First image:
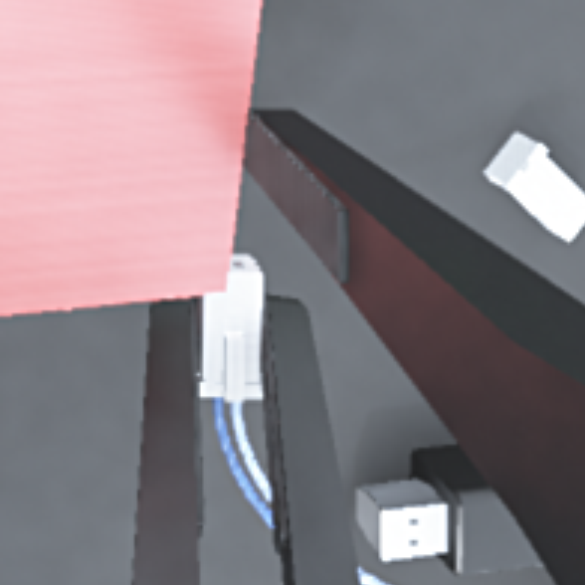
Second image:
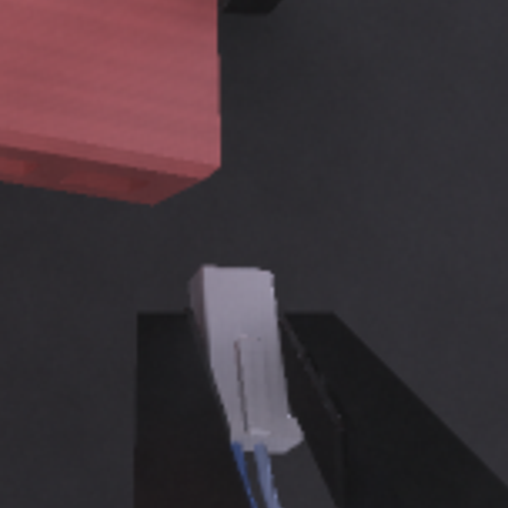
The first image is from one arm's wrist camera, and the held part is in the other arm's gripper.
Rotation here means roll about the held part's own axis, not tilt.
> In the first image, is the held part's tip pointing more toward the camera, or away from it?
toward
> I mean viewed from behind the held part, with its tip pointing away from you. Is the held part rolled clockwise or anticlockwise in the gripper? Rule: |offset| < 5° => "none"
clockwise
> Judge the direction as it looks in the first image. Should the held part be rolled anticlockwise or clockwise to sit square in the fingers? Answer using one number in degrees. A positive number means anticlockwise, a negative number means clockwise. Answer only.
-12
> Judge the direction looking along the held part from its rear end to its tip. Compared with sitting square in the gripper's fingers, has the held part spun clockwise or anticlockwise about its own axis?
clockwise
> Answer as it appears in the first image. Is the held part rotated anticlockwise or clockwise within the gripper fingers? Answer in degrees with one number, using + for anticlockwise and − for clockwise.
12
